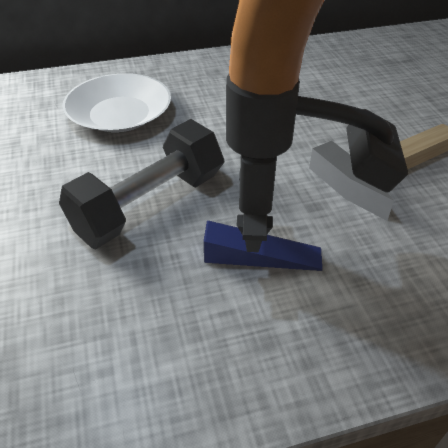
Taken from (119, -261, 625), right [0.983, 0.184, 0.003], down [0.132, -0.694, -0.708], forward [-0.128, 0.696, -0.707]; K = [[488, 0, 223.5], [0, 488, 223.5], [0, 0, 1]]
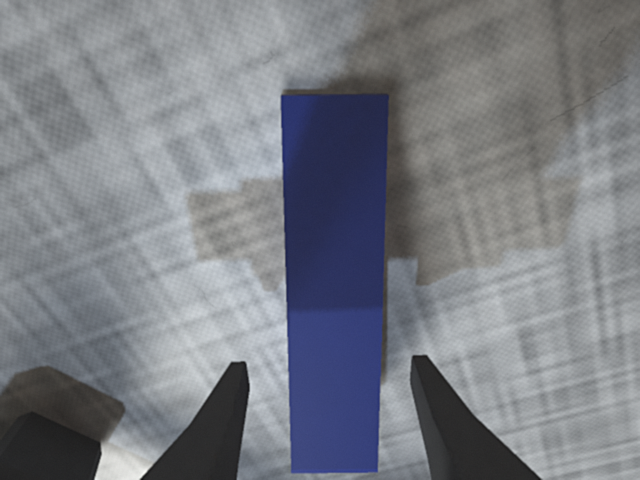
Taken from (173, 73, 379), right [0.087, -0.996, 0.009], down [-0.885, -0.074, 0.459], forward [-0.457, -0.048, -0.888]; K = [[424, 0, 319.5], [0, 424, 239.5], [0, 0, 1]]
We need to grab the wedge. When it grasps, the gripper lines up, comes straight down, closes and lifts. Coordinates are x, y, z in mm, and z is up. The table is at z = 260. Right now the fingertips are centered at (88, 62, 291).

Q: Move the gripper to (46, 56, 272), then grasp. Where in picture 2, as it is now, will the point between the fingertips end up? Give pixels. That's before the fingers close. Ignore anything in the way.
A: (333, 418)

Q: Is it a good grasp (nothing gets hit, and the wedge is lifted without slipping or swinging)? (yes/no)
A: yes
